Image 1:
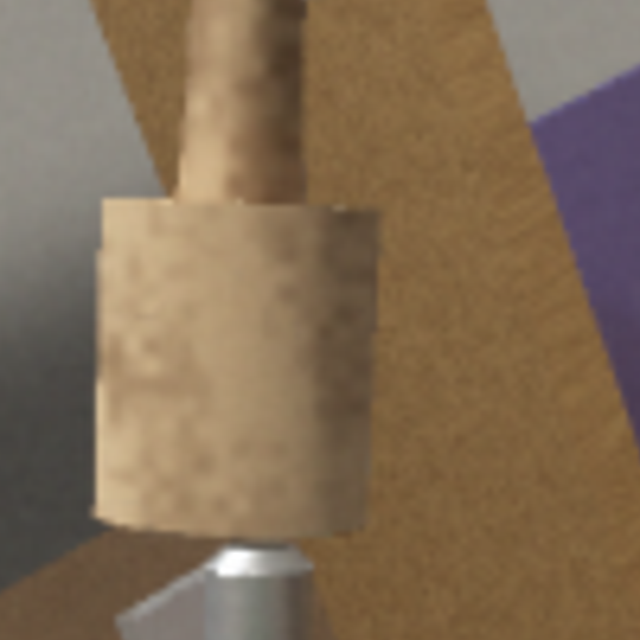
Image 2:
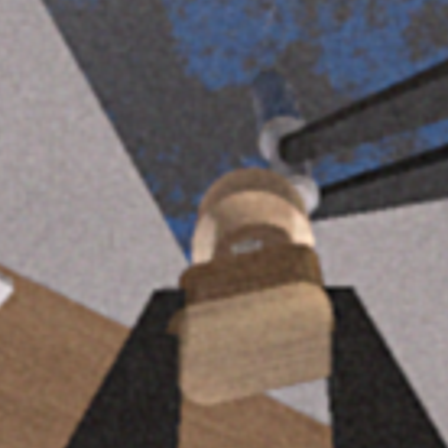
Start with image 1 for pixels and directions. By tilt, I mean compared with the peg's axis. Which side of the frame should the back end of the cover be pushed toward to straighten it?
Left
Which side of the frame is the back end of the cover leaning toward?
Right
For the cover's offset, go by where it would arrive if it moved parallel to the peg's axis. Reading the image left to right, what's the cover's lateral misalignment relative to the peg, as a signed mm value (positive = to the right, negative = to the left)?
-1.9 mm
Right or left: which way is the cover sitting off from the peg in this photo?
left
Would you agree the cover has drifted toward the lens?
No
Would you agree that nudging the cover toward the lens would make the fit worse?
No
